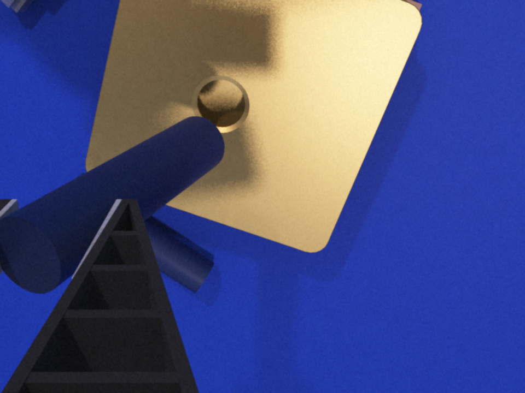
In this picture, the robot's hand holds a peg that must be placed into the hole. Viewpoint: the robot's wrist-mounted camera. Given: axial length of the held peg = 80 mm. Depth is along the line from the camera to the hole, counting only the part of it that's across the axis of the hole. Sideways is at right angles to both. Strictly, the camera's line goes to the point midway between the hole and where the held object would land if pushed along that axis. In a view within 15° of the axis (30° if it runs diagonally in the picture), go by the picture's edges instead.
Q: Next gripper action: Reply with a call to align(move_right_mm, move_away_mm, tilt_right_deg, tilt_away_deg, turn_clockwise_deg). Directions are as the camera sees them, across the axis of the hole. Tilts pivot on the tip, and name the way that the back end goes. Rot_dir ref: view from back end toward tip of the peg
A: align(-0.7, 0.4, 14, -10, 0)
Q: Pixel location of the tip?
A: (199, 143)
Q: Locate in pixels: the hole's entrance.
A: (220, 104)
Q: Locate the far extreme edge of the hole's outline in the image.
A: (208, 124)
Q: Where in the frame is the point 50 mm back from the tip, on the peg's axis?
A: (108, 202)
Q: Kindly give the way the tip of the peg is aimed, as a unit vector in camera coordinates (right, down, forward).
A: [0.38, -0.38, 0.84]
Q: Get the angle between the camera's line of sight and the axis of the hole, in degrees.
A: 17°
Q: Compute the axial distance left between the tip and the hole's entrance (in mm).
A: 52.4 mm
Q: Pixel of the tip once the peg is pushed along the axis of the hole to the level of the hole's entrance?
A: (222, 104)
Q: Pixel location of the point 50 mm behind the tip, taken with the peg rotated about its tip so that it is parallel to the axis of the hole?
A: (162, 204)
